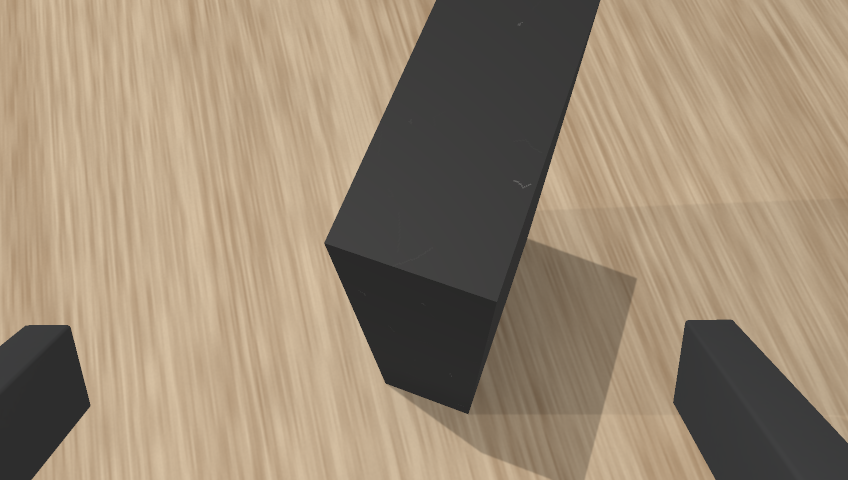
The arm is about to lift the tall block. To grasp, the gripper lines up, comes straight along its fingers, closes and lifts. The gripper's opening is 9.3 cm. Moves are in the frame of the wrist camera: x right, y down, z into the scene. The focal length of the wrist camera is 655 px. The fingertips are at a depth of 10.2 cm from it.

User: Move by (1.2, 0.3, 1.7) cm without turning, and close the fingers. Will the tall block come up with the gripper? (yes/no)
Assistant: no

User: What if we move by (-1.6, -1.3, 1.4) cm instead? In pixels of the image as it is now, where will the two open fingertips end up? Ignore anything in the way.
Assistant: (32, 277) and (554, 272)

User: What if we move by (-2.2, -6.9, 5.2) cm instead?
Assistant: (102, 30) and (497, 23)

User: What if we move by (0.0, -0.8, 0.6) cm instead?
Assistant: (99, 313) and (664, 308)

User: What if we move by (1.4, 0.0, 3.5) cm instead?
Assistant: (236, 335) and (683, 331)
